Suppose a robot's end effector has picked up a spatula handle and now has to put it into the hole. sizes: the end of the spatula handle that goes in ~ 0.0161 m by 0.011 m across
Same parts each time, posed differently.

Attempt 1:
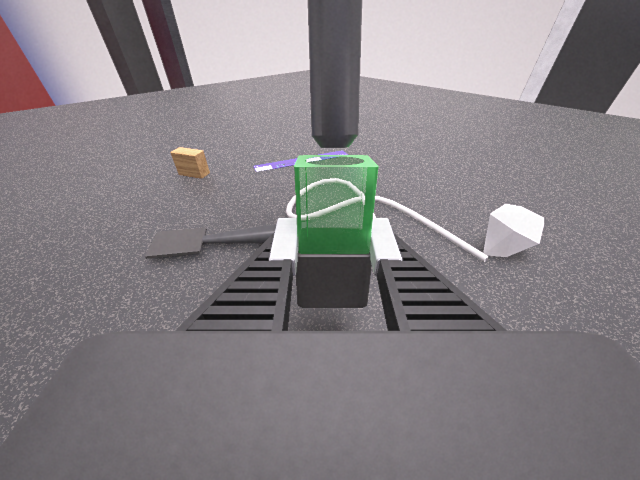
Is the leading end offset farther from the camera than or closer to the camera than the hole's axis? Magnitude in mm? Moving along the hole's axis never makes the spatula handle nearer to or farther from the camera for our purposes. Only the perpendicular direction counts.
closer, 12 mm
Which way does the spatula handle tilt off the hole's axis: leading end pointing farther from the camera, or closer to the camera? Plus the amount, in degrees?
closer, 6.6°
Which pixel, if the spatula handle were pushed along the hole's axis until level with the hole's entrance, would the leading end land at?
(334, 166)

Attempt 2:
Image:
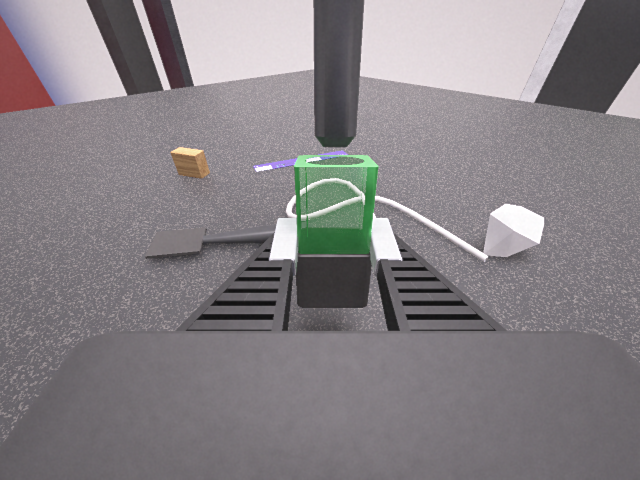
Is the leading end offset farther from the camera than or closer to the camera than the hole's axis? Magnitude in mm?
0 mm
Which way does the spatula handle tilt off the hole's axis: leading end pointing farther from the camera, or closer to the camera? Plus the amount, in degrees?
0.0°
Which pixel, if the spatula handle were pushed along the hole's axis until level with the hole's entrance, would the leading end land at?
(334, 160)
